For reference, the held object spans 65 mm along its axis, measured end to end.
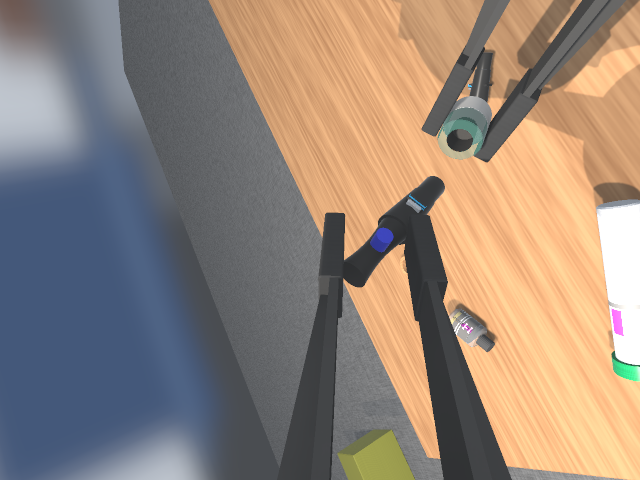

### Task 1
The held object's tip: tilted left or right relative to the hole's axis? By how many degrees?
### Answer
13° right

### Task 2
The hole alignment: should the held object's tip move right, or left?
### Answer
Right

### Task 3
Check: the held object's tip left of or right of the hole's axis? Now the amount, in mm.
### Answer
2.2 mm left

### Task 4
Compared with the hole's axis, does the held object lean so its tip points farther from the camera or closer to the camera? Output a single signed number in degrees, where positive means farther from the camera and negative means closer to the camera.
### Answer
-2

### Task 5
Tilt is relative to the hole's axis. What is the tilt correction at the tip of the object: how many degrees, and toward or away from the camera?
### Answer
2° away from the camera

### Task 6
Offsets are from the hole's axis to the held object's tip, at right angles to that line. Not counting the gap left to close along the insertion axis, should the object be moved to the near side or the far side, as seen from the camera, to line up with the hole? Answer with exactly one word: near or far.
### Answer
near

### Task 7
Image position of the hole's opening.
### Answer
(459, 140)

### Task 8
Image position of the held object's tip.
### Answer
(434, 185)

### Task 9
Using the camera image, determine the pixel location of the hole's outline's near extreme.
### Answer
(464, 129)

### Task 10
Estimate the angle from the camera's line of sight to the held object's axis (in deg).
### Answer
41

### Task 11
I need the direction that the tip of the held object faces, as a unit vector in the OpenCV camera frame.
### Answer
[0.62, -0.59, 0.51]

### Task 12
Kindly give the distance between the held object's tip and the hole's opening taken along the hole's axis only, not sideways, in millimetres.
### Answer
18.2

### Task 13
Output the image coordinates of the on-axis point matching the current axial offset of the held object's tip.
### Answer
(450, 162)

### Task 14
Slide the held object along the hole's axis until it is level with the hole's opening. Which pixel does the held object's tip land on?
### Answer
(444, 163)

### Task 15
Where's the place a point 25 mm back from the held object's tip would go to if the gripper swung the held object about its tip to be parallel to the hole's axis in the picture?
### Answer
(419, 220)
